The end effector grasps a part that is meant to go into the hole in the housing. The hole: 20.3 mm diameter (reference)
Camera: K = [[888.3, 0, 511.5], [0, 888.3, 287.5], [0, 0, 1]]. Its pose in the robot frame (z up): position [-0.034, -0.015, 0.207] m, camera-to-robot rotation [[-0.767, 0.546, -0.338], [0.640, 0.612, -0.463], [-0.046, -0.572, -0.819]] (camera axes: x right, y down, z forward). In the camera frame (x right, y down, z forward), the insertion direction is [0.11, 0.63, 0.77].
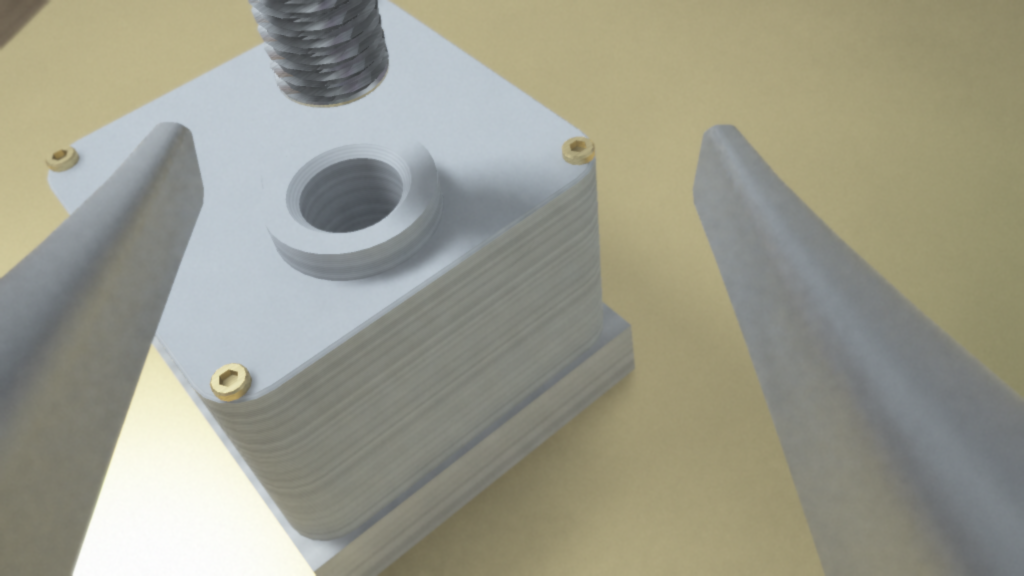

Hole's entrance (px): (348, 186)
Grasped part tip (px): (333, 72)
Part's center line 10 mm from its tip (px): (320, 22)
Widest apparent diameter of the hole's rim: 107 px
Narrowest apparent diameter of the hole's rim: 71 px
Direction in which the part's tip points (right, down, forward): [0.06, 0.61, 0.79]
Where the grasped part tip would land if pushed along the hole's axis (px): (367, 179)
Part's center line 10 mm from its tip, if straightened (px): (317, 21)

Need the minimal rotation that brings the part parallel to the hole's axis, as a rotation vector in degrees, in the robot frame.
[3, 1, 0]

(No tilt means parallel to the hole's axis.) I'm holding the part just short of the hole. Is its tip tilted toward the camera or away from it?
Away from the camera.

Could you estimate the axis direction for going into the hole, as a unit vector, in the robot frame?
[0.00, 0.10, -1.00]

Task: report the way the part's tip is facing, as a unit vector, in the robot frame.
[0.02, 0.05, -1.00]

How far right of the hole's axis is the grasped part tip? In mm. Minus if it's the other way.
3.9

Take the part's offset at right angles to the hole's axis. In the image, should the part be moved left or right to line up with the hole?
Left

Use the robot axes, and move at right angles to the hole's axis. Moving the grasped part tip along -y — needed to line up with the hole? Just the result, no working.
Yes

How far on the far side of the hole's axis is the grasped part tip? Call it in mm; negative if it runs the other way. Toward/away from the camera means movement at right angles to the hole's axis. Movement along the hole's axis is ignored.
0.3

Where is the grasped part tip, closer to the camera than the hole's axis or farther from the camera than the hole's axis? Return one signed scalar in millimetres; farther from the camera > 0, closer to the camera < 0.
0.3

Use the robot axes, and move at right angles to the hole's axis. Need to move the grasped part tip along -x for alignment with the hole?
No
